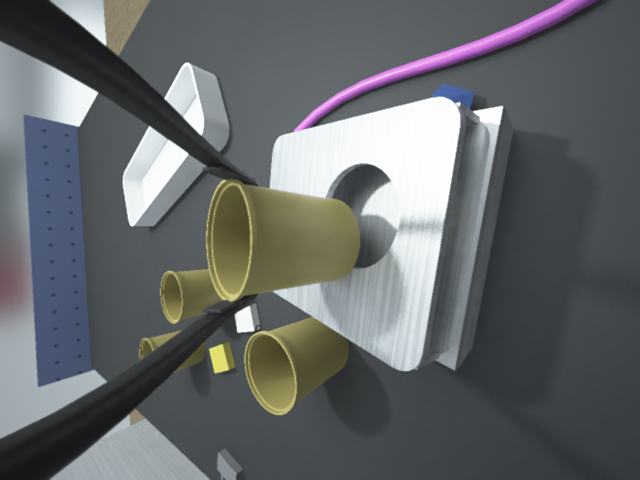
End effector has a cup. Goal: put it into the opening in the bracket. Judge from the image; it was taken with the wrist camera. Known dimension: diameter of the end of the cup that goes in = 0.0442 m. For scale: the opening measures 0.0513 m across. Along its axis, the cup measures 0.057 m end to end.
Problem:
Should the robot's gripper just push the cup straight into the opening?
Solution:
Not yet. Move the cup 12.6 mm up in the image and 18.0 mm toward the camera. Then push it straight in.
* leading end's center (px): (329, 239)
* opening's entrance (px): (355, 216)
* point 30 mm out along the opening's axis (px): (305, 212)
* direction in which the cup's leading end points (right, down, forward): [0.78, 0.00, 0.63]
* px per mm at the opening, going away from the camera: 1.5
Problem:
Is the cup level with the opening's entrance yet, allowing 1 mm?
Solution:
yes
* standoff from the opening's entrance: 0.2 mm
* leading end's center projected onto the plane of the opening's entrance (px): (330, 239)
